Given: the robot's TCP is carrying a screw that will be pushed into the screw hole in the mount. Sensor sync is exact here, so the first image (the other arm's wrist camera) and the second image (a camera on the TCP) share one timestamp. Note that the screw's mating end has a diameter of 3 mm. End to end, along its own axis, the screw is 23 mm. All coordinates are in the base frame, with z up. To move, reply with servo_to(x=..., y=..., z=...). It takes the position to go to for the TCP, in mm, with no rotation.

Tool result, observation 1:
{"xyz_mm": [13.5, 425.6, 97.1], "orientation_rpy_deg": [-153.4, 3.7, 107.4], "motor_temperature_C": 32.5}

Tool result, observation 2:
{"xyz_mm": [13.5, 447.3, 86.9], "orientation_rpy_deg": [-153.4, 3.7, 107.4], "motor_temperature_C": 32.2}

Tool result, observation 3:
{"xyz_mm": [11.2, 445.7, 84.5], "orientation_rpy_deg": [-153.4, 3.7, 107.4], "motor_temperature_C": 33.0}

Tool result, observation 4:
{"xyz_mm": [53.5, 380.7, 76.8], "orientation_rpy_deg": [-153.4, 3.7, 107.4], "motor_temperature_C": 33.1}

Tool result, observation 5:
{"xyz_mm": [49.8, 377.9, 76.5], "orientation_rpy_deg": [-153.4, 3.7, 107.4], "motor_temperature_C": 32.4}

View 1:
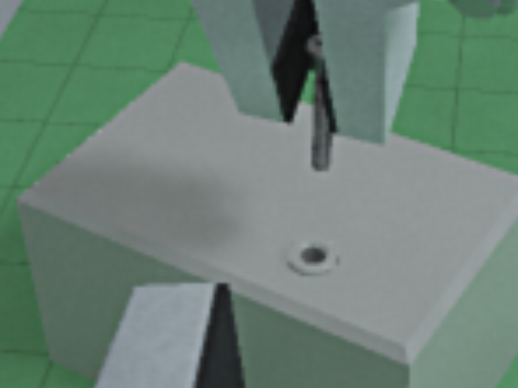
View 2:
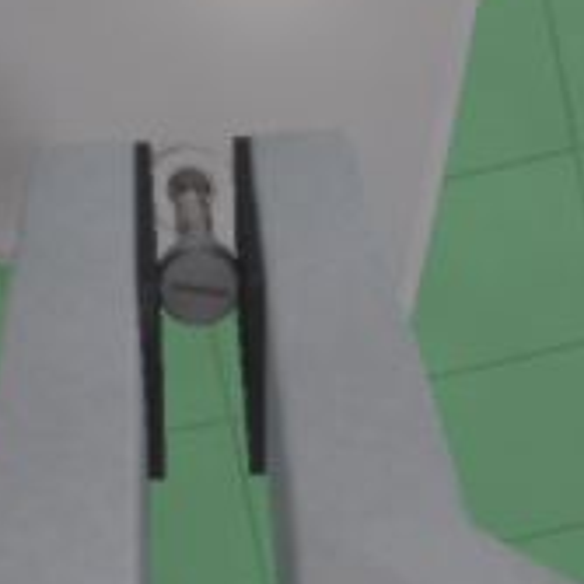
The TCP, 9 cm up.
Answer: servo_to(x=49.8, y=377.9, z=166.5)
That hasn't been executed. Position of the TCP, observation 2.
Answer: [13.5, 447.3, 86.9]
